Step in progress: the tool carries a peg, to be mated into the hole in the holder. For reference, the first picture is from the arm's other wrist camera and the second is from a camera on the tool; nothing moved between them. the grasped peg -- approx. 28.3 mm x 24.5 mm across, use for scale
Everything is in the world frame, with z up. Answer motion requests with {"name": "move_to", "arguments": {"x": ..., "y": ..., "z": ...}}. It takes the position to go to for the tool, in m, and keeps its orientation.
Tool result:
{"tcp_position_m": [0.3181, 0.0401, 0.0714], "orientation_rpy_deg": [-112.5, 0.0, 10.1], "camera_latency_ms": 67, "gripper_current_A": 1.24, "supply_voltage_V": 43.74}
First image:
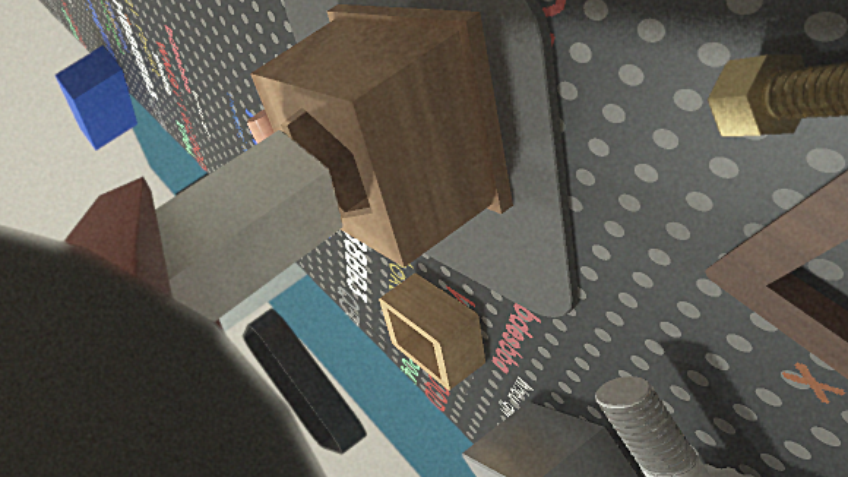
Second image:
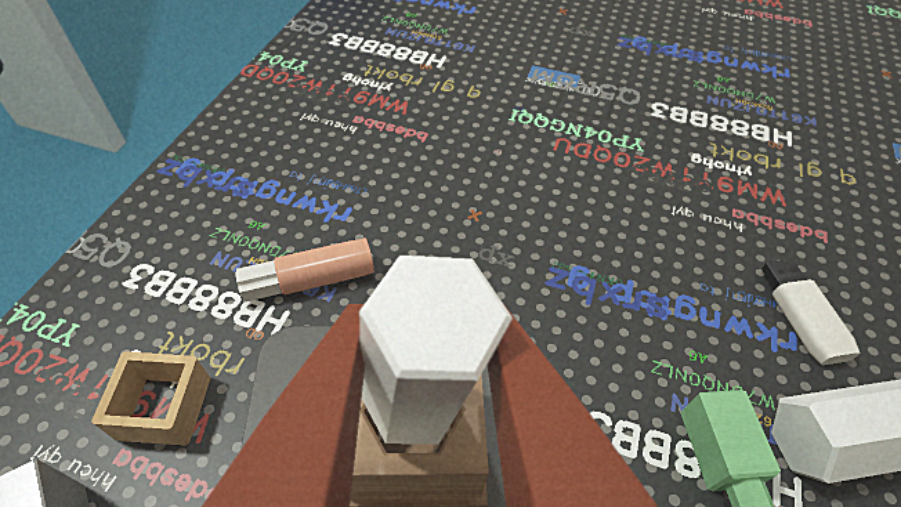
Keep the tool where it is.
{"name": "move_to", "arguments": {"x": 0.3181, "y": 0.0401, "z": 0.0714}}
